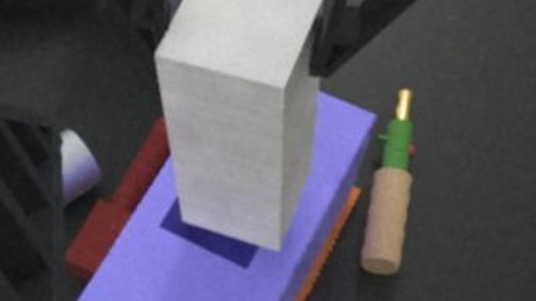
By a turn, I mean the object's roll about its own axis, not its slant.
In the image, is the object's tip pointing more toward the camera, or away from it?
away
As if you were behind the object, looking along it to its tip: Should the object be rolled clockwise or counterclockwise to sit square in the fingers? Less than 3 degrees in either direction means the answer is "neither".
counterclockwise
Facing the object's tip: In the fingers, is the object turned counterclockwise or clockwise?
counterclockwise
